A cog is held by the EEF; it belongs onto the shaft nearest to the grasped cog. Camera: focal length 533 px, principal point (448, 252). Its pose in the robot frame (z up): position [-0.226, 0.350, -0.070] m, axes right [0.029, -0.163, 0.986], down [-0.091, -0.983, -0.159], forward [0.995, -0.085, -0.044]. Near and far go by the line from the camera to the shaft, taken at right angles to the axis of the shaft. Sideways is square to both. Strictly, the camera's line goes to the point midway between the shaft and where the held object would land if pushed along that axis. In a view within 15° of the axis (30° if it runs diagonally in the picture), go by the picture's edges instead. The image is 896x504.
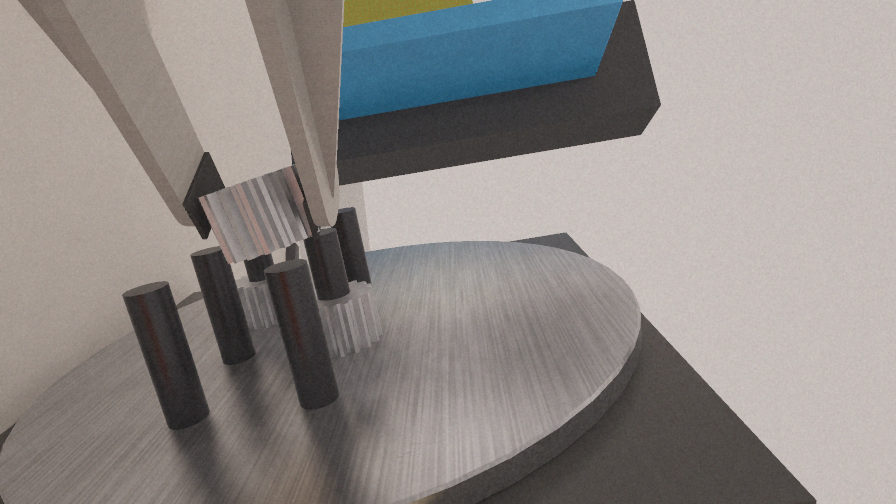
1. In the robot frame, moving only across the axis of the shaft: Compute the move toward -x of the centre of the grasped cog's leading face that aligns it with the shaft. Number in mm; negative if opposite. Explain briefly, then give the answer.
Move to the right ≈ 0.4 mm, along [0.34, 0.06, 0.94]
Move away from the viewer ≈ -1.7 mm, along [0.92, 0.17, -0.34]
x: 0.4 × 0.34 + -1.7 × 0.92 = -1.4 mm
=> 1.4
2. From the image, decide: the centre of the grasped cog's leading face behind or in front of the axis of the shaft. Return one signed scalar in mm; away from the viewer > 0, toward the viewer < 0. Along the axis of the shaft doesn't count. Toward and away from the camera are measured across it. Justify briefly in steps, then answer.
Leading end at (278, 242), shaft at (285, 265)
Gap along the axis ≈ 6.5 mm
Pushed straight on, it lands at (283, 264)
Its miss has a component of 1.3 px away from the viewer
Scale that way ≈ 0.8 px/mm
Offset = 1.3 / 0.8 = 1.6 mm
=> 1.6
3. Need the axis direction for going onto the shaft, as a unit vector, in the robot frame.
[0.18, -0.98, 0.00]
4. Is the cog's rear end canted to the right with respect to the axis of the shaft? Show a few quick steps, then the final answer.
Leading end at (278, 242)
10 mm back along its center line: (263, 209)
If it were straight, that would be at (268, 208)
The difference has a component of 5.5 px to the left
At about 3.83 px/mm, that's 5.5 / 3.83 = 1.4 mm
Its rear end leans asin(1.4 / 10) = 8° that way, so its leading end points to the right
=> No
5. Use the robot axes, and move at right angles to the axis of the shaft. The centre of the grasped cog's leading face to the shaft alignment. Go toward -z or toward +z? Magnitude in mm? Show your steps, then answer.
Move to the right ≈ 0.4 mm, along [0.34, 0.06, 0.94]
Move away from the viewer ≈ -1.7 mm, along [0.92, 0.17, -0.34]
z: 0.4 × 0.94 + -1.7 × -0.34 = 1.0 mm
=> +z, 1.0 mm
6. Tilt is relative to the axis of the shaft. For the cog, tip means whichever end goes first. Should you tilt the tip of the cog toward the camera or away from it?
away
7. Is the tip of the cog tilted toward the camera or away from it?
toward
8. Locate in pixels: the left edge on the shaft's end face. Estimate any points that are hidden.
(263, 271)
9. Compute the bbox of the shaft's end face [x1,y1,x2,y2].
[263, 259, 306, 273]
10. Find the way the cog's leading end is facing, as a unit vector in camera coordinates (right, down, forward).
[0.32, 0.92, 0.25]
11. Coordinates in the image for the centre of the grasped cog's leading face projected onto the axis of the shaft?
(279, 243)
